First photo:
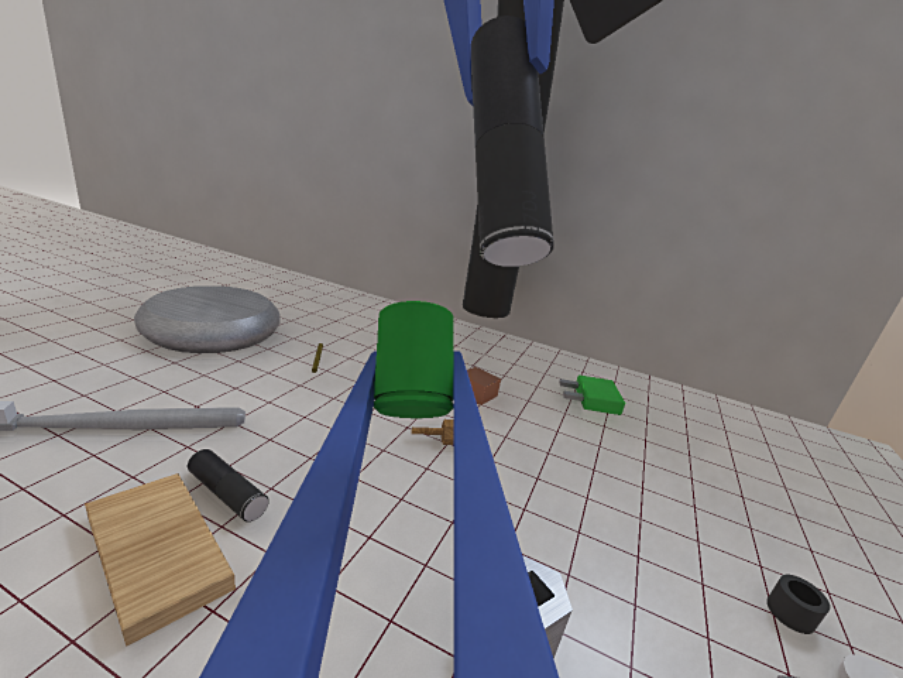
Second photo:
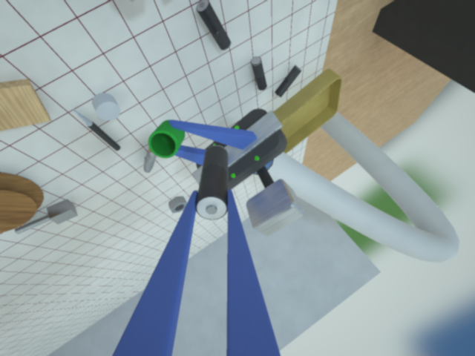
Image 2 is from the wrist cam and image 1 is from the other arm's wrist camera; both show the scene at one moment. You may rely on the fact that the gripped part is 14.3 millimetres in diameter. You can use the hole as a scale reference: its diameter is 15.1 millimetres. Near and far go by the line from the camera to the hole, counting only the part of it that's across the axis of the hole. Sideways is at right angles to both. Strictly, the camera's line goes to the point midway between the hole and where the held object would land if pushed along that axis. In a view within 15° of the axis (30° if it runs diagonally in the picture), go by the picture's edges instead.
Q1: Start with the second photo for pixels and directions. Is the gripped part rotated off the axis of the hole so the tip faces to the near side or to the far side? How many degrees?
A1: 3° to the near side
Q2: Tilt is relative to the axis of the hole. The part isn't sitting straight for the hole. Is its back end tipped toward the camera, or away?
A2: Away
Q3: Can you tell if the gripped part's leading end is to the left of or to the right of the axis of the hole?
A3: Right
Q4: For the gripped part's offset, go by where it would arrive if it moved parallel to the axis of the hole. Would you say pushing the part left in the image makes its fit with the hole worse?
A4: No
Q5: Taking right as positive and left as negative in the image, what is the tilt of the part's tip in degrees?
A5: -3°
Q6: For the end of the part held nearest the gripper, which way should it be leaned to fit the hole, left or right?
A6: left
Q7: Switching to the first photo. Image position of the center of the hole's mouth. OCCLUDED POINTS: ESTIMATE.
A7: (416, 315)
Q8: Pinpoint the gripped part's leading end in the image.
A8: (516, 252)
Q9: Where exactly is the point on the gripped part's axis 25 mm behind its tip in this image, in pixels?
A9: (509, 142)
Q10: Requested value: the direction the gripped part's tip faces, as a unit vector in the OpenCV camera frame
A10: [0.03, 0.97, -0.24]
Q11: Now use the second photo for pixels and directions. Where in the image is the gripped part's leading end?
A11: (216, 155)
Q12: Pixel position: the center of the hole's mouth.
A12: (163, 144)
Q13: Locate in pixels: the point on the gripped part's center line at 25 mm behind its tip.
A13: (214, 177)
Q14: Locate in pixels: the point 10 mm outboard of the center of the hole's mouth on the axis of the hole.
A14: (158, 151)
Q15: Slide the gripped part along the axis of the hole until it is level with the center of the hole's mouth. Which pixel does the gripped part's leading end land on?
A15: (216, 153)
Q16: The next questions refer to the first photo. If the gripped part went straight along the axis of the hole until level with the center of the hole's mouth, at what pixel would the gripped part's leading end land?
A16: (517, 265)
